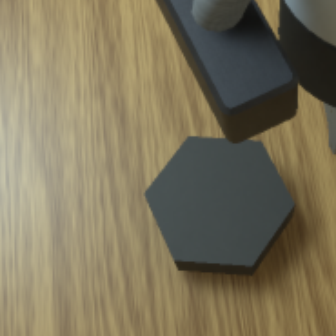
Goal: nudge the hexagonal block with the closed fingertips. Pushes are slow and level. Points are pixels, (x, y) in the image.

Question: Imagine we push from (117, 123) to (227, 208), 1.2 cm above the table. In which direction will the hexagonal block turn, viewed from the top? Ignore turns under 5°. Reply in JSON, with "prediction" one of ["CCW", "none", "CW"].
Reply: {"prediction": "none"}
